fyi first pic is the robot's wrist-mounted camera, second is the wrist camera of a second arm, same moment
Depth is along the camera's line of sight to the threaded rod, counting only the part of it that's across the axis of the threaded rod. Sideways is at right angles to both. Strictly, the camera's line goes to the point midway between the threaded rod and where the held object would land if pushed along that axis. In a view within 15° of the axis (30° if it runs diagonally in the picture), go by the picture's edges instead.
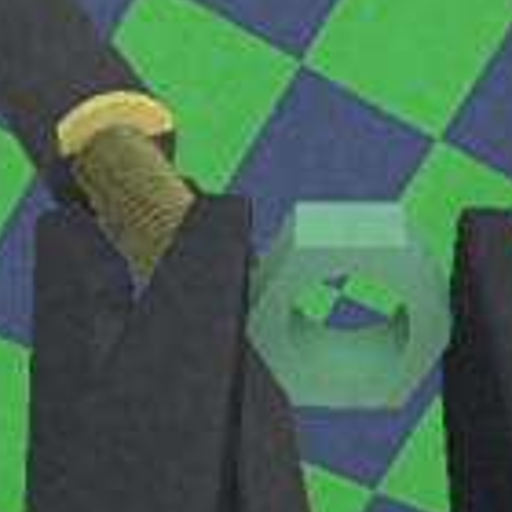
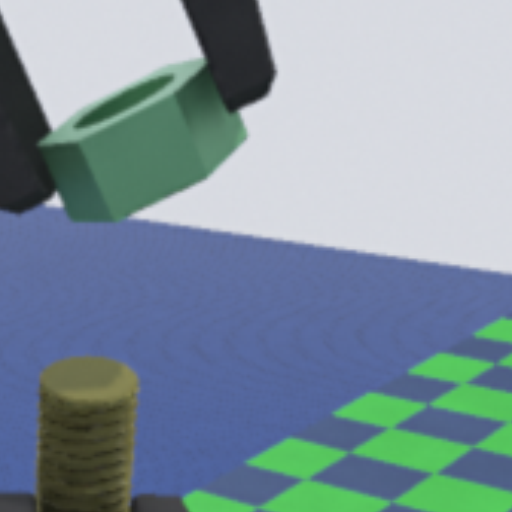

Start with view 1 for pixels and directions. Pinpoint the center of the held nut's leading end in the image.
[348, 281]

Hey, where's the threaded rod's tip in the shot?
[218, 307]

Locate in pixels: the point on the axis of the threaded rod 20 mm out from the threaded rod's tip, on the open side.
[329, 465]

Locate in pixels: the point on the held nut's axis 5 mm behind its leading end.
[348, 315]

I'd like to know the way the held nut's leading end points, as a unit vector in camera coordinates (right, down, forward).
[0.11, -0.47, 0.88]

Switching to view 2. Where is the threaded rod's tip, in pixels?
[88, 377]

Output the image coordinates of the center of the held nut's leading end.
[158, 182]

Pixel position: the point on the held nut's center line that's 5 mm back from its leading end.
[133, 123]

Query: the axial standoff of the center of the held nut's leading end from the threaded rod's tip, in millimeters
12 mm

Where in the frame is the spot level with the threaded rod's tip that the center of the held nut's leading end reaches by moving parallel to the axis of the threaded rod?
[147, 323]

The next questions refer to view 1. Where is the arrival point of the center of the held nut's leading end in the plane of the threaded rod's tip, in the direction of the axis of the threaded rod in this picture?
[277, 195]

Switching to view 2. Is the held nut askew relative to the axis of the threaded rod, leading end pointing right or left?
right

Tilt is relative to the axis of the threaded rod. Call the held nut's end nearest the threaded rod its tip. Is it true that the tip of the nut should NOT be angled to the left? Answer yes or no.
no

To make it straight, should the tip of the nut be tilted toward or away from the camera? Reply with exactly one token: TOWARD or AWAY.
AWAY

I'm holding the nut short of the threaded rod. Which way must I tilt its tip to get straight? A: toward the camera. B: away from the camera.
B

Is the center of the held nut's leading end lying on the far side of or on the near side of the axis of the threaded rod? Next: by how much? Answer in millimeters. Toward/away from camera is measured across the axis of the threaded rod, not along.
far side, 10 mm

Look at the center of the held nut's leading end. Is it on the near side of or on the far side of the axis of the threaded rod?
far side
